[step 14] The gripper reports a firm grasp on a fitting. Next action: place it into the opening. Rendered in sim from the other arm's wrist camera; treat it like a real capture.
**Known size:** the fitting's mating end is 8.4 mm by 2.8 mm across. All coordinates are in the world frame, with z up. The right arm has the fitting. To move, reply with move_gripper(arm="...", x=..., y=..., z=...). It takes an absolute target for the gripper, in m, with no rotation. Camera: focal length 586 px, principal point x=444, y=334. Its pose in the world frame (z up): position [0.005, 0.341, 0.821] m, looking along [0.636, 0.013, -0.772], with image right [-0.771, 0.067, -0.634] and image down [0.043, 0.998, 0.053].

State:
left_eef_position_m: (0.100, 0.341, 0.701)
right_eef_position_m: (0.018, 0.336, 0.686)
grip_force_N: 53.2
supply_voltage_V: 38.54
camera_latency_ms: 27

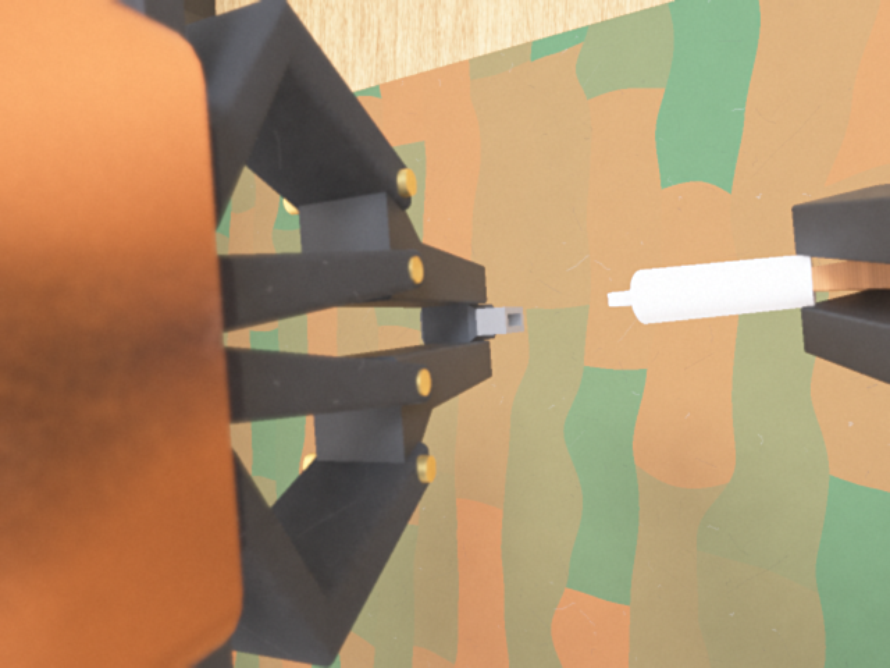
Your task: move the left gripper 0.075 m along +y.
move_gripper(arm="left", x=0.100, y=0.416, z=0.701)
